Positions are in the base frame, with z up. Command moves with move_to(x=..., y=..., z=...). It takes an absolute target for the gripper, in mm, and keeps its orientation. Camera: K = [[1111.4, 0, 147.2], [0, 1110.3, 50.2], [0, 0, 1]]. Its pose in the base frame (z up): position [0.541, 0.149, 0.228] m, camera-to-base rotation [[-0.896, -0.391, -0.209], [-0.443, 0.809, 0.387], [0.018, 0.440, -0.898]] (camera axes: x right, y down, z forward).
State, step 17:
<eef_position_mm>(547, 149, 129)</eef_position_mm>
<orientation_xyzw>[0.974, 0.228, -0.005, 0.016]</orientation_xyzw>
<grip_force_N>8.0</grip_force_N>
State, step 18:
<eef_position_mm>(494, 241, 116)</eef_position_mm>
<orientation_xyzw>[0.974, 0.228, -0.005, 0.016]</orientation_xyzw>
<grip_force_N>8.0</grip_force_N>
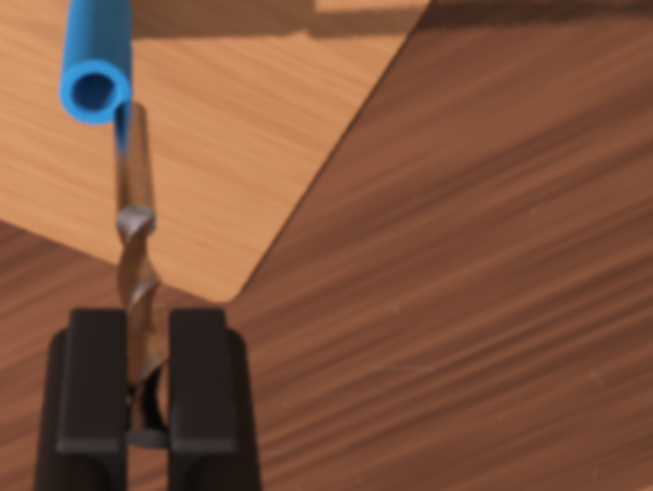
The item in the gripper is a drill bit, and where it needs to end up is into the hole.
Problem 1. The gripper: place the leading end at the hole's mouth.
move_to(x=502, y=240, z=116)

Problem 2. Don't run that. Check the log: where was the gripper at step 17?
(547, 149, 129)
